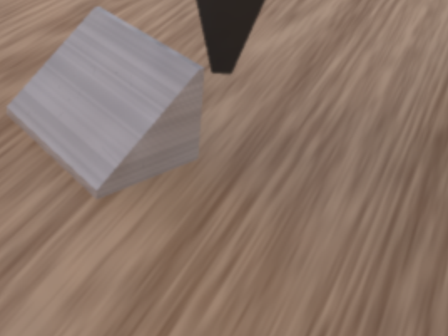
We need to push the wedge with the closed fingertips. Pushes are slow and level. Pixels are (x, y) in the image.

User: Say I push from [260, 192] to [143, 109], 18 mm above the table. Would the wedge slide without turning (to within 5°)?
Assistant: Yes
